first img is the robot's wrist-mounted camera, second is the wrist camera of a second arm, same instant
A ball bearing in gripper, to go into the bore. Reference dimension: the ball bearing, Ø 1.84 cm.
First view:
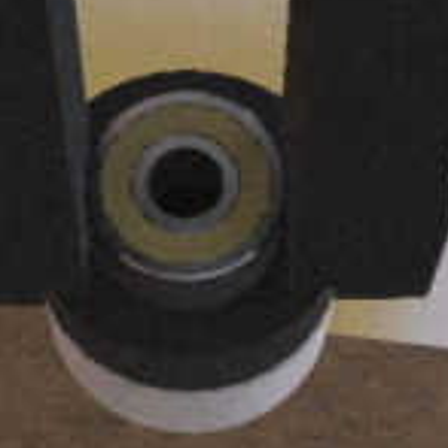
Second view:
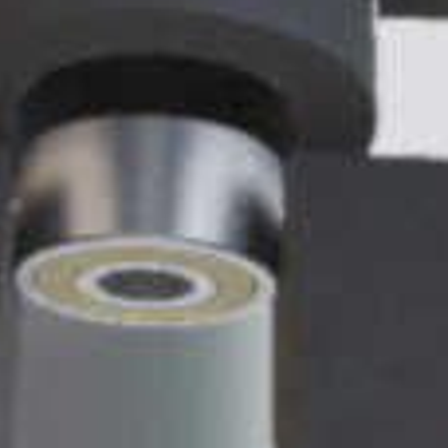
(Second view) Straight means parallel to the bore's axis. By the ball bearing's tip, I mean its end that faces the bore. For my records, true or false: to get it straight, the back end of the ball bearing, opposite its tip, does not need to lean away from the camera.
True
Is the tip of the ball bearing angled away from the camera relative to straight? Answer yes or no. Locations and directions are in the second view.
no
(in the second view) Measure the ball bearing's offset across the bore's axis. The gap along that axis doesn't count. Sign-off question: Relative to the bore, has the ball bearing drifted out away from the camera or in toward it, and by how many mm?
Out away from the camera, 2 mm
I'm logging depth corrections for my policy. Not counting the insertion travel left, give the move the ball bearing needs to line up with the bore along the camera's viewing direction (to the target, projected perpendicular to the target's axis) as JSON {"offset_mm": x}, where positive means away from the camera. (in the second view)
{"offset_mm": -2}
